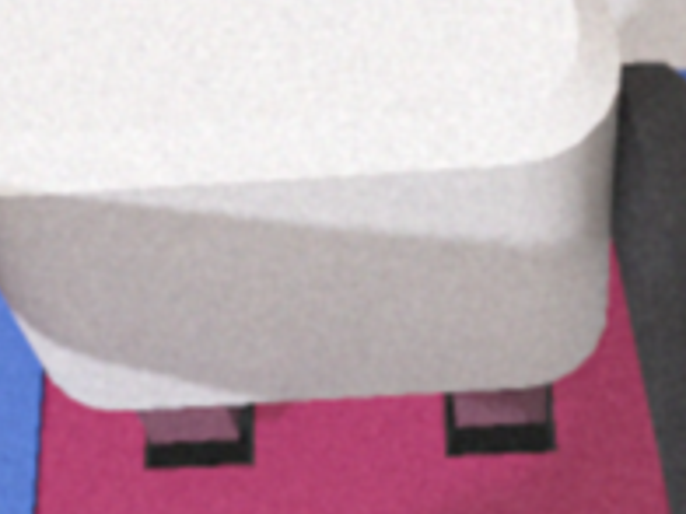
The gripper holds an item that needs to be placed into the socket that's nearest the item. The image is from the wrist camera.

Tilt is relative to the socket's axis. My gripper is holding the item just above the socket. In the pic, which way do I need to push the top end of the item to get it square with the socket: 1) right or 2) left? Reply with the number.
1
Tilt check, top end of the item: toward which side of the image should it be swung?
Right
